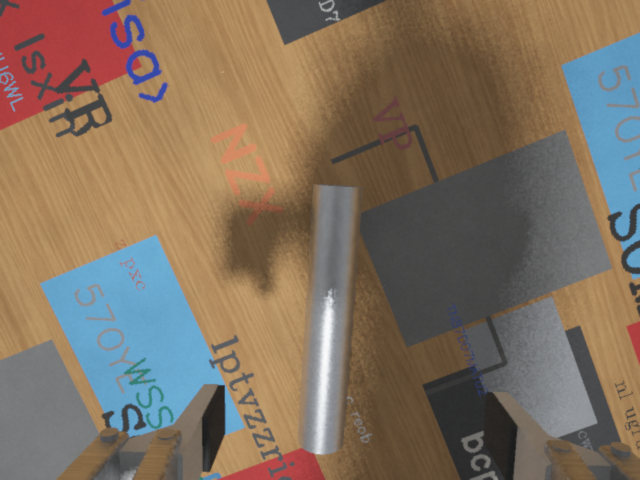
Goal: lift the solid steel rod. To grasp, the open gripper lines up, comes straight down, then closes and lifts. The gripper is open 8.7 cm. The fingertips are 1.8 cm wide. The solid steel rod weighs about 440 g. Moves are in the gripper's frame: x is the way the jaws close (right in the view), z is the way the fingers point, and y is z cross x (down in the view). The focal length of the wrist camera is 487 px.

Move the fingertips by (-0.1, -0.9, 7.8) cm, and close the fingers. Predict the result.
It's held firmly, and lifts cleanly.
